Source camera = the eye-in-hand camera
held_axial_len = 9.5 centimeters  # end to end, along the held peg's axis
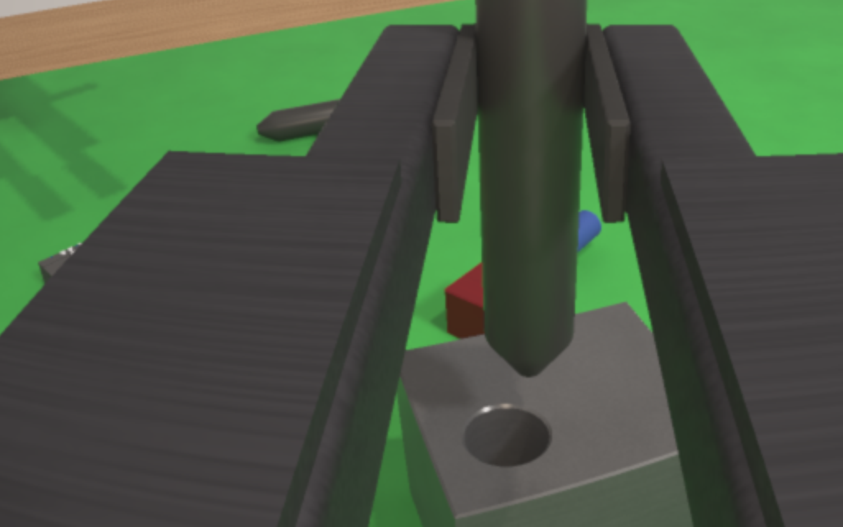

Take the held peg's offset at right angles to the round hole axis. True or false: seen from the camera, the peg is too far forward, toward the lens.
False
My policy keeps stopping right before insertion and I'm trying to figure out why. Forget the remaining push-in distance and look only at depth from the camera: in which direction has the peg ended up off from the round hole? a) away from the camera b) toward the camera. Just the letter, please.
a
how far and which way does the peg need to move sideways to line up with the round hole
4.3 mm left
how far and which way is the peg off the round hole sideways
4.3 mm right
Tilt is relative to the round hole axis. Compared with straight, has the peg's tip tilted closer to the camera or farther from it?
Farther from the camera.
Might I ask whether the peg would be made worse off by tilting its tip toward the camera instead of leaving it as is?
No
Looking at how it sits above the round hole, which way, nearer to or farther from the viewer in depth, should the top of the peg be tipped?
Away from the viewer
